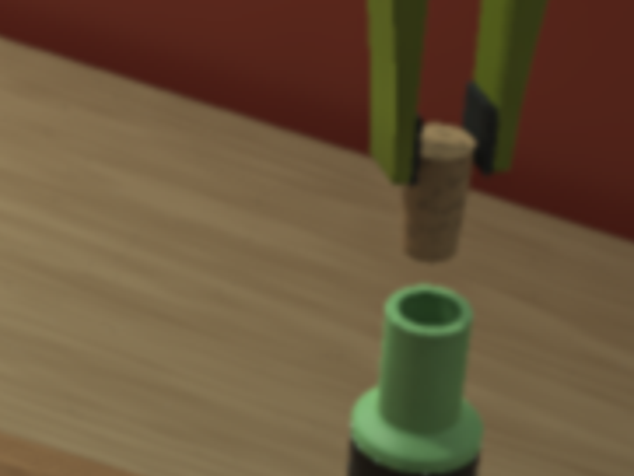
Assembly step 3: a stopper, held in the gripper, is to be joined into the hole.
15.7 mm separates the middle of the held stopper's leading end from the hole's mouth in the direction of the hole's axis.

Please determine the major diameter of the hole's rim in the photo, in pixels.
65
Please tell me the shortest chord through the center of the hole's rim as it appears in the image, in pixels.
36
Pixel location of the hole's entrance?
(429, 309)
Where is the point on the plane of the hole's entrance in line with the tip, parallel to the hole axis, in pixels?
(423, 300)
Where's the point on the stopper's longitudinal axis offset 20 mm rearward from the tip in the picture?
(435, 178)
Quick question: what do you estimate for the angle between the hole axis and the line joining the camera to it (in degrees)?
55
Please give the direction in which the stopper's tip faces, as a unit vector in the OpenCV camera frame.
[0.07, 0.85, 0.53]
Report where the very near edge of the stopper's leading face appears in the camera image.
(427, 263)
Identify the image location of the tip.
(428, 248)
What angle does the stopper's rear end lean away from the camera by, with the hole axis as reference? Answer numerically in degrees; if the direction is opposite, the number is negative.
0
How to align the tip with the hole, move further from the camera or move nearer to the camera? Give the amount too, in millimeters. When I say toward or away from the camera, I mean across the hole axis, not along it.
3 mm nearer
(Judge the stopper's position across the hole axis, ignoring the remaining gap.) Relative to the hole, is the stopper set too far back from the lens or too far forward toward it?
Too far back from the lens, 3 mm.
